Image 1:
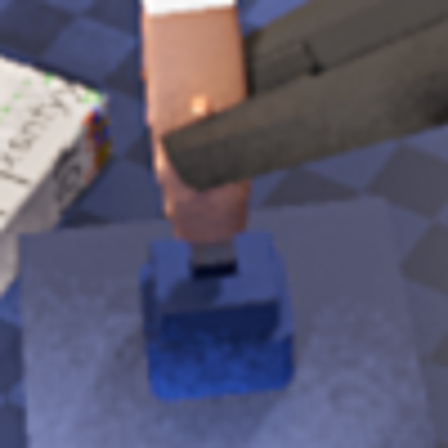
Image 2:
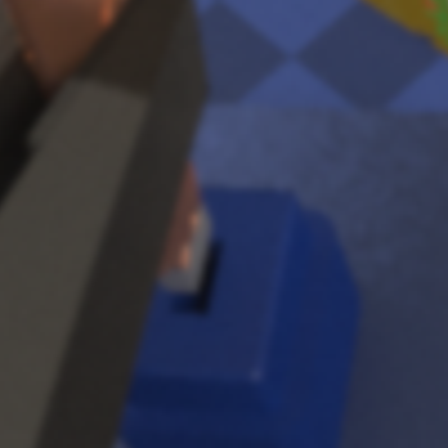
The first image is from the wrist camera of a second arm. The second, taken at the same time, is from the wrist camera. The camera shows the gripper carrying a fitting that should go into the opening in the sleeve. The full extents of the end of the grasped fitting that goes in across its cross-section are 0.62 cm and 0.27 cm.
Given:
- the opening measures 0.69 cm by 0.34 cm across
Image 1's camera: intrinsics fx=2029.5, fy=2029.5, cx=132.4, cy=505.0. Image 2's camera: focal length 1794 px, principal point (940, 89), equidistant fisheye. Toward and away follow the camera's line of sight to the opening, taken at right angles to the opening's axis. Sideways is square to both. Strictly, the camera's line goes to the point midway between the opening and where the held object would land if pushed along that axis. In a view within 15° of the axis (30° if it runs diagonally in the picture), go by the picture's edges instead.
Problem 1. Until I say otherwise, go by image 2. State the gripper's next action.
It's lined up and straight, so push it straight in.
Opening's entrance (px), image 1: (213, 269)
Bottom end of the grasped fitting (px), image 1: (212, 256)
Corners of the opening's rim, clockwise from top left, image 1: (188, 262), (236, 258), (239, 275), (190, 280)
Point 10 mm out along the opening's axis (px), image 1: (211, 220)
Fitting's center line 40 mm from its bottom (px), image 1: (192, 40)
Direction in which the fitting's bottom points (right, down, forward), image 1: [0.10, 0.58, 0.81]
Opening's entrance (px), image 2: (196, 276)
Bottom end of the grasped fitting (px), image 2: (188, 258)
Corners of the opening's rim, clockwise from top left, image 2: (185, 238), (224, 240), (207, 315), (168, 313)
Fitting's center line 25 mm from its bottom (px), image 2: (96, 55)
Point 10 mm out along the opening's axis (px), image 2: (161, 207)
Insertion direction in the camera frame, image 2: [-0.07, 0.59, 0.80]
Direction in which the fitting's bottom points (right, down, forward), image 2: [-0.08, 0.62, 0.78]
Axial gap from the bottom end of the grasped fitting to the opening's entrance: 2.6 mm
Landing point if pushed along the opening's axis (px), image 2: (197, 275)
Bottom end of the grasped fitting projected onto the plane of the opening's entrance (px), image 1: (213, 269)
